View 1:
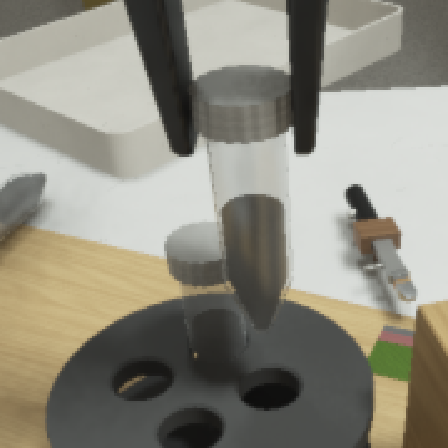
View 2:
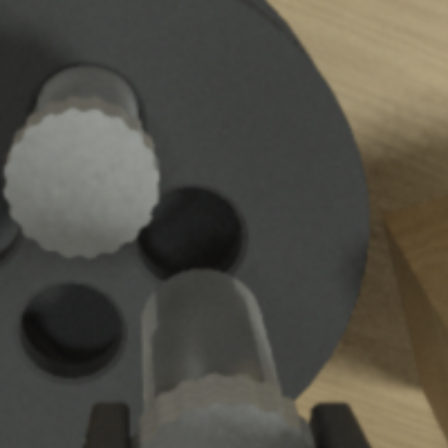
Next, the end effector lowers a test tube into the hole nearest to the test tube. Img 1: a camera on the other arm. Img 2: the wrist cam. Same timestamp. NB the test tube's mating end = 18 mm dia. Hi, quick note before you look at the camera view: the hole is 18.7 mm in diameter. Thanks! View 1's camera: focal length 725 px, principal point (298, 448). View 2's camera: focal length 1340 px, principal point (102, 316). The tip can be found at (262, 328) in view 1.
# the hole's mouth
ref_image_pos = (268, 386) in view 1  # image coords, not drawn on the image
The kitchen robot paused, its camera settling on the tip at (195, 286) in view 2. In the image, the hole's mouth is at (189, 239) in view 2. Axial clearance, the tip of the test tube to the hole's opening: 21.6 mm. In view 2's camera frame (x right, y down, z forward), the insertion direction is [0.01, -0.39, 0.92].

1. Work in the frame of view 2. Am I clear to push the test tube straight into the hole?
Yes. It's lined up and straight, so guide it straight in.
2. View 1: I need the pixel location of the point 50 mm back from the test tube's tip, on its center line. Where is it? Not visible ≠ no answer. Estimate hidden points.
(247, 149)
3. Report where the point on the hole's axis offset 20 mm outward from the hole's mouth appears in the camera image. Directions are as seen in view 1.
(264, 332)
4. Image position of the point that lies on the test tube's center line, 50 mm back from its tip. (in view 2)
(217, 432)
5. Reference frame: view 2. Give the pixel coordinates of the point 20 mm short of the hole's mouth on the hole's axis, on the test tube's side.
(196, 281)
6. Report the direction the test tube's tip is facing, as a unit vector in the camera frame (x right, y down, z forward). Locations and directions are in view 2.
[0.01, -0.39, 0.92]
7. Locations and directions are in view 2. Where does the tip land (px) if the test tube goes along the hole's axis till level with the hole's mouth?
(188, 240)
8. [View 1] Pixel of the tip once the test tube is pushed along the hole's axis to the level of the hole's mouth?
(268, 386)
